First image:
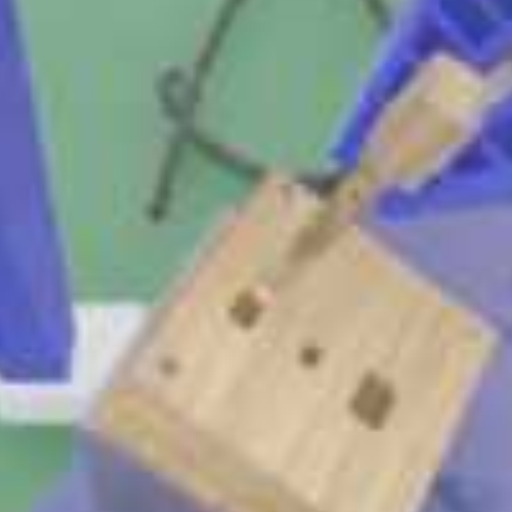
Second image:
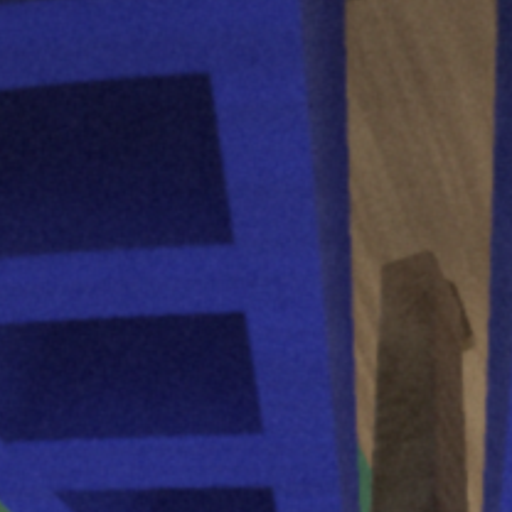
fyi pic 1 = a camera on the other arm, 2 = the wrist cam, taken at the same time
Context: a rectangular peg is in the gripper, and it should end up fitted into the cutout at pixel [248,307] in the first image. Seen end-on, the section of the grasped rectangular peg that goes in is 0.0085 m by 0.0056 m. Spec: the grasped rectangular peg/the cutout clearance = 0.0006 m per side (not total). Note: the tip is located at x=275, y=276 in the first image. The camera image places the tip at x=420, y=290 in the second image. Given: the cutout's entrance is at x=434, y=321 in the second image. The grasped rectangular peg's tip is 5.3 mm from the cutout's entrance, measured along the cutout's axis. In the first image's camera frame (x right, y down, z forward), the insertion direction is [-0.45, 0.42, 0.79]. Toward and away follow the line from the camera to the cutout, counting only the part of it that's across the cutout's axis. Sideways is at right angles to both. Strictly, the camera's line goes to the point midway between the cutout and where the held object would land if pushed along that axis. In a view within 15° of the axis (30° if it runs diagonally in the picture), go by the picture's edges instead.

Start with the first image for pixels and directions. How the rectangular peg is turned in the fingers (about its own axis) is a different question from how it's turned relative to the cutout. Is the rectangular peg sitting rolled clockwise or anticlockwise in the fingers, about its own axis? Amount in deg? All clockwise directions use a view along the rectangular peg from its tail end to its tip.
Anticlockwise, 21.2°
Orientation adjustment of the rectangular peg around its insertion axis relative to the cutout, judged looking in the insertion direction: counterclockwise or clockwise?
clockwise
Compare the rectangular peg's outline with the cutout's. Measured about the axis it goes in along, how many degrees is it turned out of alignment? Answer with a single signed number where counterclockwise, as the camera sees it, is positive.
+4.3 degrees
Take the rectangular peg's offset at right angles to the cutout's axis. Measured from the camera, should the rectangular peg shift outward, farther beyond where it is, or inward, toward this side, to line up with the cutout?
Inward
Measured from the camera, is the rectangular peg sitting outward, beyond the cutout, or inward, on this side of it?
Outward
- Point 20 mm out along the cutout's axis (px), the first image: x=285, y=269
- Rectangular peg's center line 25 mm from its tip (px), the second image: x=420, y=456
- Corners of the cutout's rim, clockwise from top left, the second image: x=389, y=293, x=453, y=277, x=478, y=349, x=417, y=363
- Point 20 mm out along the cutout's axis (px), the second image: x=436, y=443
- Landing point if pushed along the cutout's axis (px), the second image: x=420, y=262
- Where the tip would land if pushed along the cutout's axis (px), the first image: x=266, y=286
